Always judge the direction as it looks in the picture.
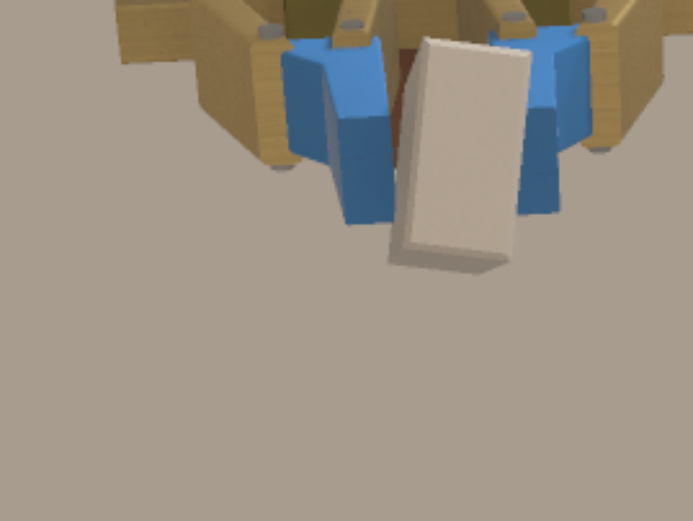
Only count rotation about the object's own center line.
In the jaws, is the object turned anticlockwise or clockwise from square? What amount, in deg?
Clockwise, 10 deg

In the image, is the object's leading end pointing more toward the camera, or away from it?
Toward
